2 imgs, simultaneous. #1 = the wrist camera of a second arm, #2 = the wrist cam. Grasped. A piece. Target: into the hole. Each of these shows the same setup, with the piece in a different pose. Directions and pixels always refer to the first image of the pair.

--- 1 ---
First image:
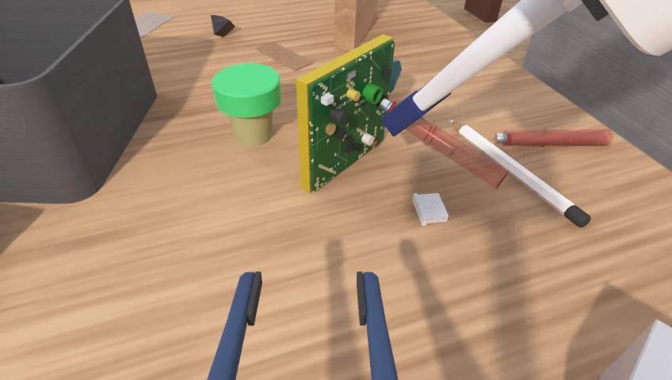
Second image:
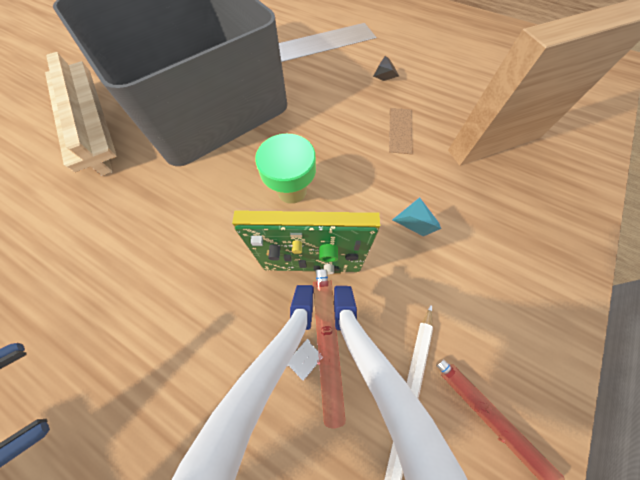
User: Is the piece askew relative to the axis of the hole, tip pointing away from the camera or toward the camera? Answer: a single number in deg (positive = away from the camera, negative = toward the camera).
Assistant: -14

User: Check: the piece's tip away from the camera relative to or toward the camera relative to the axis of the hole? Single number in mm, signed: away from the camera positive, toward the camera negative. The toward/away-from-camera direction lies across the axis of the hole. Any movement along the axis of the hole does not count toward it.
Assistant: -3

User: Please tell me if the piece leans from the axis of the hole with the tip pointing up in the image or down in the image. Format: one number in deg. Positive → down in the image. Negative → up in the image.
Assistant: -9
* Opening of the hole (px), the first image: [377, 96]
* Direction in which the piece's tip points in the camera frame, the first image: [-0.79, -0.57, 0.22]

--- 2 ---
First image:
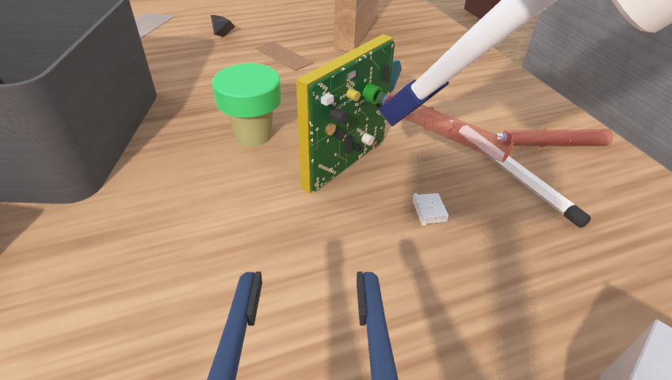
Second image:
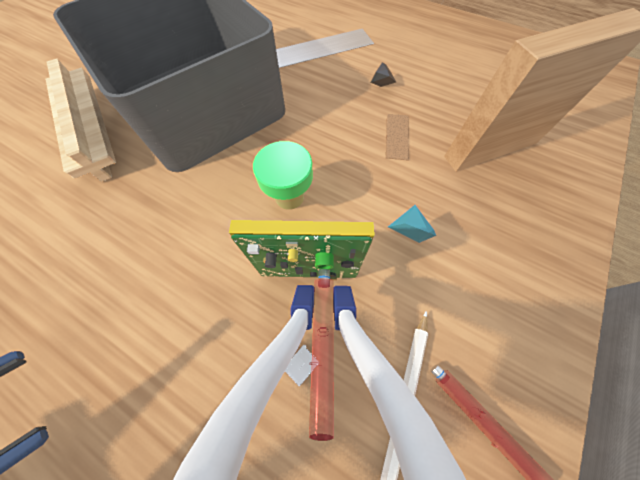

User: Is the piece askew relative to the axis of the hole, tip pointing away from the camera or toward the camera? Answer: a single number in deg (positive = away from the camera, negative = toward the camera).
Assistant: 0

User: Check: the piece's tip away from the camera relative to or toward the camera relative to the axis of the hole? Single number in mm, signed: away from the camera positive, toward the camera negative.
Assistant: 0

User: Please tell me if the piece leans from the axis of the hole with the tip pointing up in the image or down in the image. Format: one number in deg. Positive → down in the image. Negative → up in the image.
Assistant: 0
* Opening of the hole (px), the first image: [377, 96]
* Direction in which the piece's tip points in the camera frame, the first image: [-0.76, -0.45, 0.48]

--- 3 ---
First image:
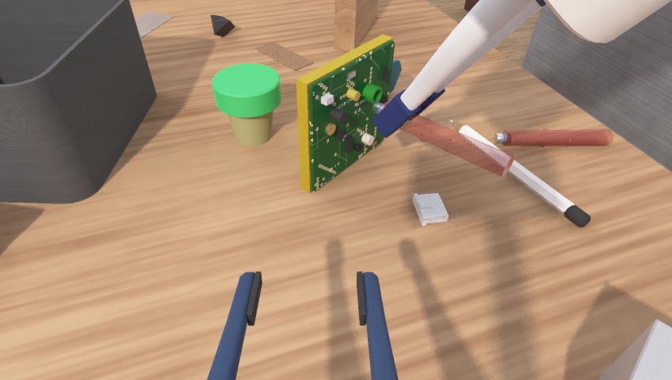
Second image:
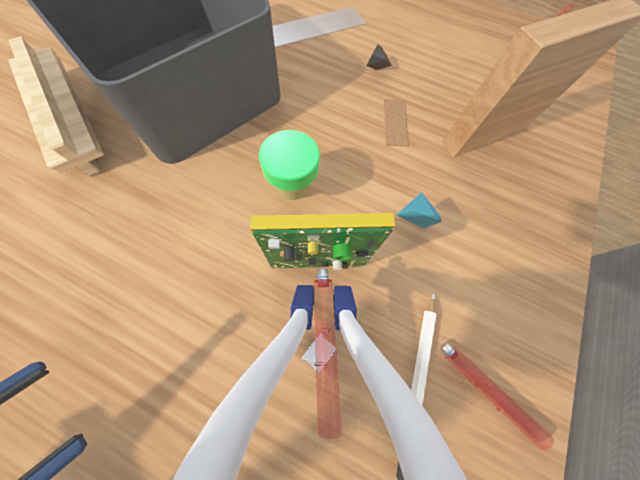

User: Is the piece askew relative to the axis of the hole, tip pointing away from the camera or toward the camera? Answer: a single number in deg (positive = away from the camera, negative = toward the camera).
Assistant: 0

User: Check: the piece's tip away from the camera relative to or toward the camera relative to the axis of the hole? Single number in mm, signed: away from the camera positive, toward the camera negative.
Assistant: -10

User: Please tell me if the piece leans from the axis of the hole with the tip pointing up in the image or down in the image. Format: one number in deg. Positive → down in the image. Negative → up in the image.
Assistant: 0
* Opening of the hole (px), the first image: [377, 96]
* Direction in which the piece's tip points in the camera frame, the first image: [-0.76, -0.45, 0.47]

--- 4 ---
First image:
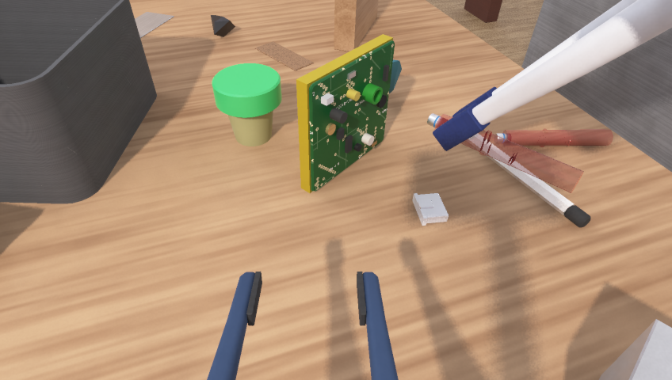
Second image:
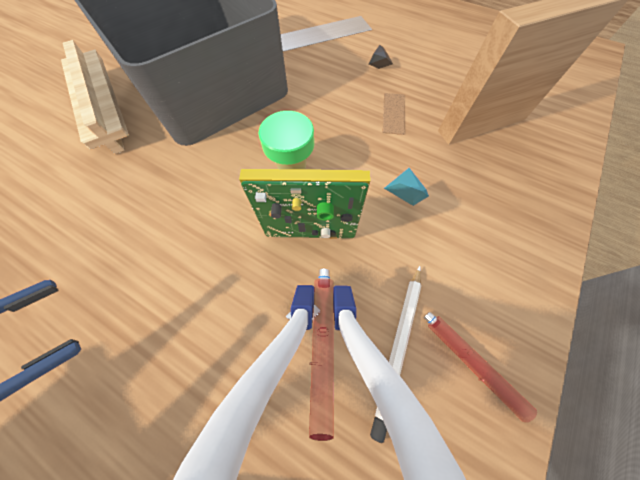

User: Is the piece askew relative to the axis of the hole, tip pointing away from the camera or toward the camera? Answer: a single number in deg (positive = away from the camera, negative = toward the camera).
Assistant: 0

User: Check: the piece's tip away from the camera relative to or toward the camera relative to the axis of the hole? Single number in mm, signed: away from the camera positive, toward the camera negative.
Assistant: 0

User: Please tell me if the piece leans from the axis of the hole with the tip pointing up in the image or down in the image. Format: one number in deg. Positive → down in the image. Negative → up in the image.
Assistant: 0
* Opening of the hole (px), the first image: [377, 96]
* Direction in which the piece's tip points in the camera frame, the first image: [-0.76, -0.45, 0.47]

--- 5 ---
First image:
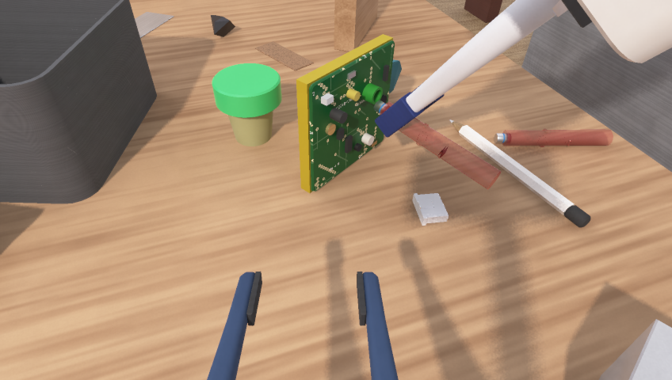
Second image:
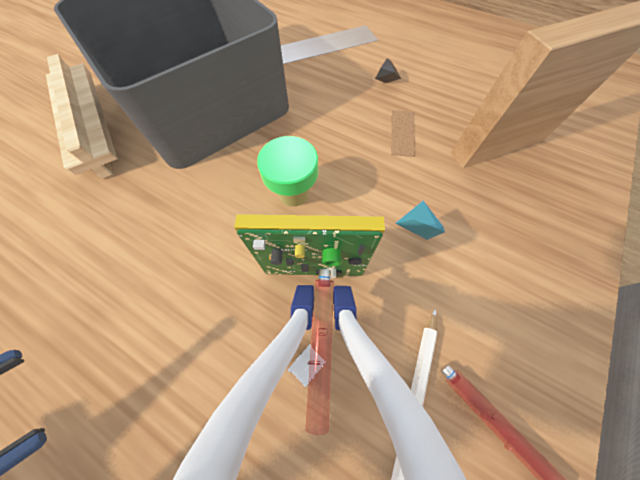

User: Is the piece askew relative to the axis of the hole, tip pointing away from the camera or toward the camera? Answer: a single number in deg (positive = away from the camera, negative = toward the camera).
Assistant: -3

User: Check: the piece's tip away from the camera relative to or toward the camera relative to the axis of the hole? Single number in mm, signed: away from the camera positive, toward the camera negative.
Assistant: -1

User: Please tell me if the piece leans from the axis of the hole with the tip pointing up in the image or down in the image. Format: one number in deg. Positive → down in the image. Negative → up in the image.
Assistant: -8
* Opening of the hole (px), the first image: [377, 96]
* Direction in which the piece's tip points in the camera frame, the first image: [-0.72, -0.57, 0.39]
